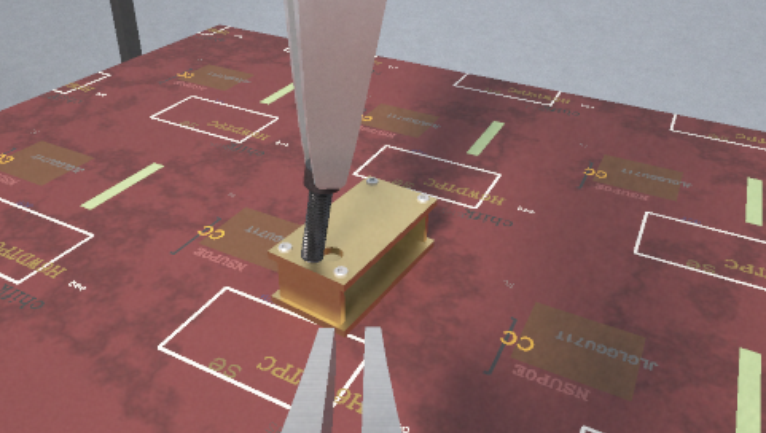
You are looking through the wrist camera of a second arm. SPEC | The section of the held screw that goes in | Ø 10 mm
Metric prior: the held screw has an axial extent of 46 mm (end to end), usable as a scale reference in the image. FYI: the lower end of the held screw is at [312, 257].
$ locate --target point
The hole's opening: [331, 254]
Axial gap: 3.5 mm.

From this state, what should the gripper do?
Swing the held screw's back end 8° left, pivoting on its lower end. Move the held screw 8.4 mm right and 6.0 mm to the far side. Then guide it straight in.
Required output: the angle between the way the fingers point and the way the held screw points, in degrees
9°
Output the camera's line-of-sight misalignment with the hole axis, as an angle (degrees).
53°
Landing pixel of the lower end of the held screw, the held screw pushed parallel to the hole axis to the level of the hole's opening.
[312, 263]
